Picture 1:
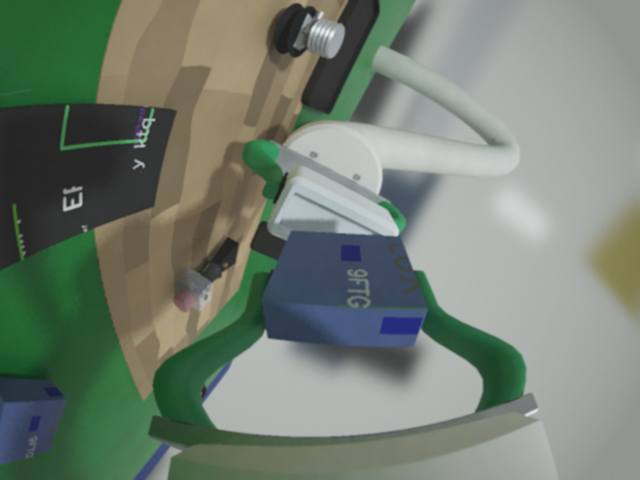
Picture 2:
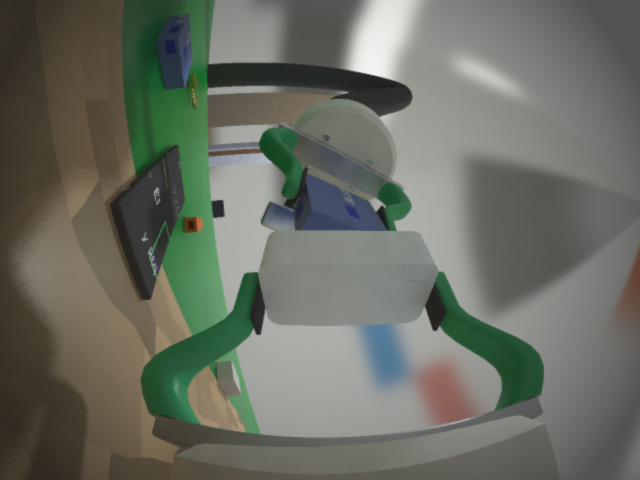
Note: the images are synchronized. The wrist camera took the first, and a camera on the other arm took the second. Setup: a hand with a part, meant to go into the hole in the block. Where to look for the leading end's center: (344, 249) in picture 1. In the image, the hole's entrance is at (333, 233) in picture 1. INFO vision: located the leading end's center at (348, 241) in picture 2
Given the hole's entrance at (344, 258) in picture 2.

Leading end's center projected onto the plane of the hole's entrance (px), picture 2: (351, 263)

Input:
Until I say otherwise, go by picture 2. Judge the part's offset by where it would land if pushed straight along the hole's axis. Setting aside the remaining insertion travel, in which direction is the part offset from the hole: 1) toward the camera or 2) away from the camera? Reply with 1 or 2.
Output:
2

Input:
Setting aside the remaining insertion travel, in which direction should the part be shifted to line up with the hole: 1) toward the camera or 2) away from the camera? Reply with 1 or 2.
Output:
1
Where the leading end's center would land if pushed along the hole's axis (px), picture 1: (341, 232)
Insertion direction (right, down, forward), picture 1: [-0.02, -0.52, 0.85]
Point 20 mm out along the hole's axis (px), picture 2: (341, 229)

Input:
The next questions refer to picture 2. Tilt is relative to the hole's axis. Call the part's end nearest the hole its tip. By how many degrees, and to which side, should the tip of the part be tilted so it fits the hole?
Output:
8° to the left

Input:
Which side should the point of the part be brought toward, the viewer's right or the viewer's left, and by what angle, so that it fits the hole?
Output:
The viewer's left, 8°
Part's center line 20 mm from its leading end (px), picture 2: (339, 218)

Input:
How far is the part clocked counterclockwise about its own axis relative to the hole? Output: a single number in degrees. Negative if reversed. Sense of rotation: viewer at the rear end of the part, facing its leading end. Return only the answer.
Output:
28

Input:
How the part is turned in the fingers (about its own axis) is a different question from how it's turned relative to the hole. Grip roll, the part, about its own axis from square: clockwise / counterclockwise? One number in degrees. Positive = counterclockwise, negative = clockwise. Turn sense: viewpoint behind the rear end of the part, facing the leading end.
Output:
0
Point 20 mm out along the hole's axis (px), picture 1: (337, 259)

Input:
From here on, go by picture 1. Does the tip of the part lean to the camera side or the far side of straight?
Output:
It leans to the far side, by 5°.

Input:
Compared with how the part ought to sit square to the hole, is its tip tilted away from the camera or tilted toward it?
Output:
Away from the camera
